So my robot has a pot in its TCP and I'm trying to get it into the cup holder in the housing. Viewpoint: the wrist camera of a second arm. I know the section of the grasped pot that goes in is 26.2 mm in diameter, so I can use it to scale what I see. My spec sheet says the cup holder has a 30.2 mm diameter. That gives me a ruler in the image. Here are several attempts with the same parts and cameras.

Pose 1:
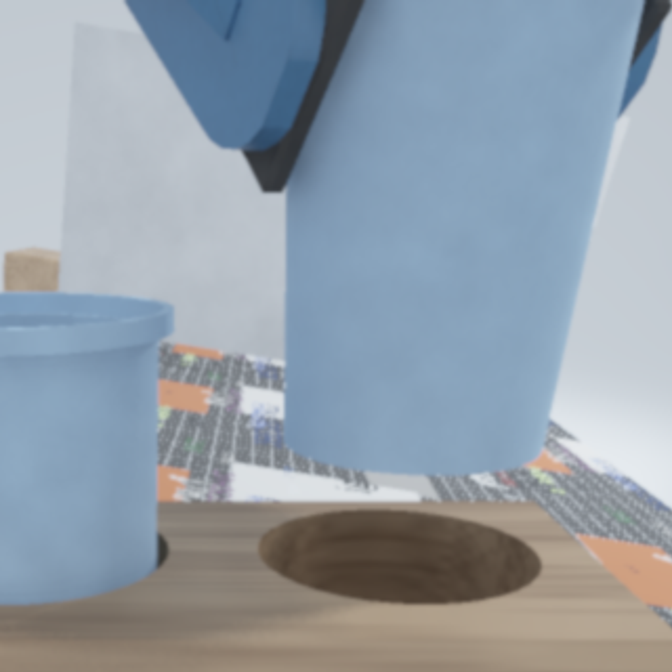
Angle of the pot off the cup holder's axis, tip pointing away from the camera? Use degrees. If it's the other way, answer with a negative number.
0
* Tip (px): (409, 441)
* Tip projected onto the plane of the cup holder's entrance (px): (397, 545)

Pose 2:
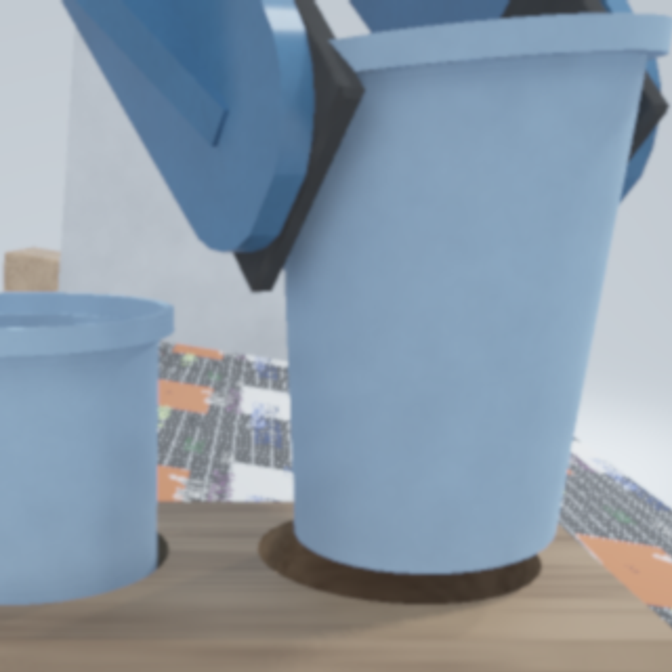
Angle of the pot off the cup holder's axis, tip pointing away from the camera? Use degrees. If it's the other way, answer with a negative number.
2
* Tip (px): (421, 524)
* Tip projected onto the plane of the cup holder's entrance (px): (416, 560)

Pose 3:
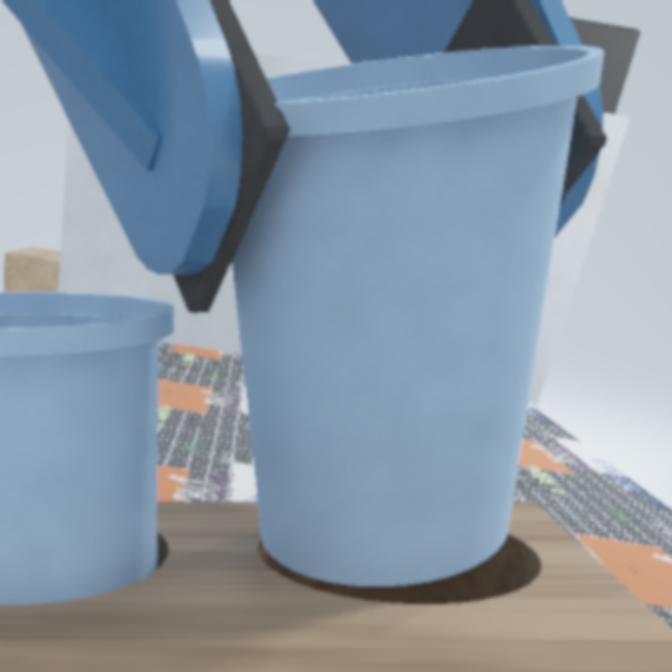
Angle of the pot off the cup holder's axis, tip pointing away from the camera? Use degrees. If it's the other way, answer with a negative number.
9
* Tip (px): (381, 524)
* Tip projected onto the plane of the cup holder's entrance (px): (379, 546)

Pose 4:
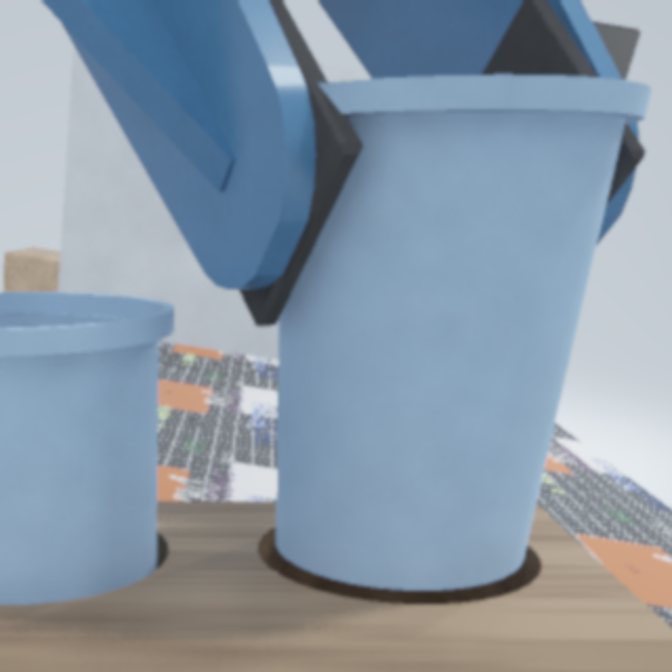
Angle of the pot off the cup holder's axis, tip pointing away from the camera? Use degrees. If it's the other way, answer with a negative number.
0
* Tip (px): (397, 544)
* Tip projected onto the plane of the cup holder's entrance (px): (396, 550)

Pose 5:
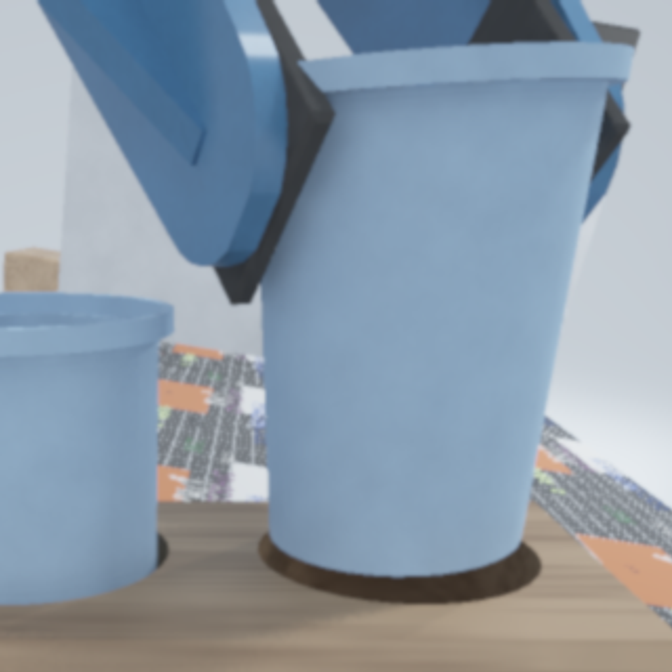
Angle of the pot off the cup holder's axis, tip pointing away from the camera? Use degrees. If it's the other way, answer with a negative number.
2
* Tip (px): (392, 528)
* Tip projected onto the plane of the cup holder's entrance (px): (389, 552)

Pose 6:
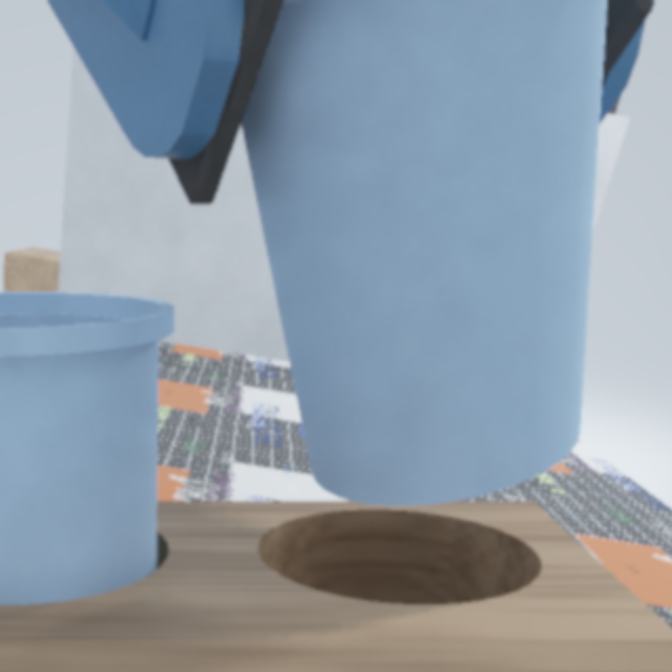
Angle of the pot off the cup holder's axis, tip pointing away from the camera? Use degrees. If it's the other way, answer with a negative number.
10
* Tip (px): (440, 446)
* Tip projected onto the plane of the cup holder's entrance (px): (425, 554)

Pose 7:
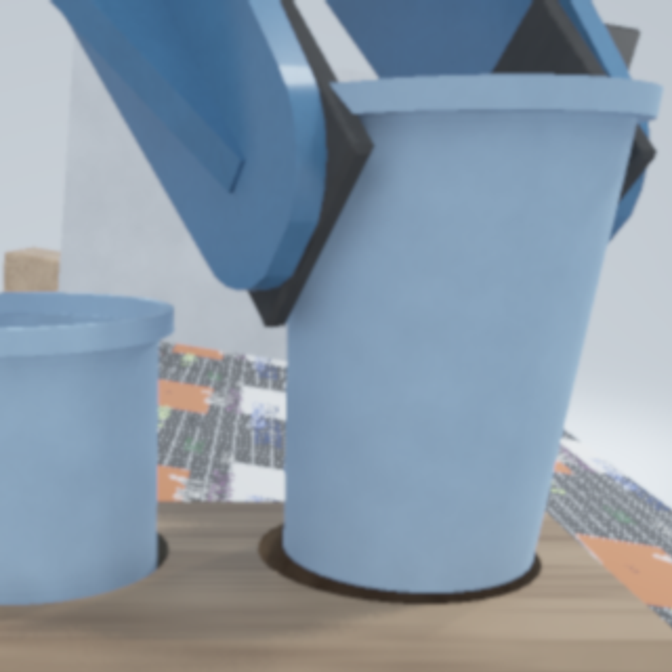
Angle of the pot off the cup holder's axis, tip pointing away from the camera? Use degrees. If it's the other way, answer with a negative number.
0
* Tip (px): (405, 546)
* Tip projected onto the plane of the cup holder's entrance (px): (404, 552)

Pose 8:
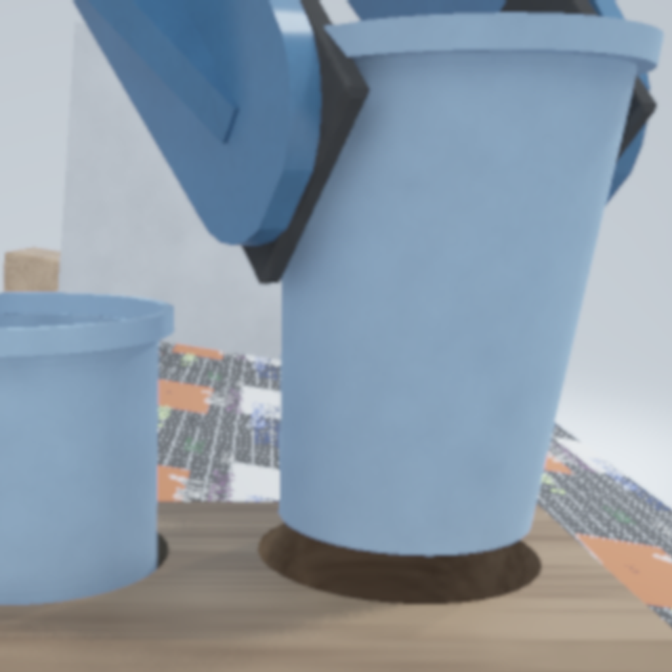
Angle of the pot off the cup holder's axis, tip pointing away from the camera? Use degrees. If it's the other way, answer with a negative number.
0
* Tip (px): (401, 513)
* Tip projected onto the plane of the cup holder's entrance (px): (397, 550)
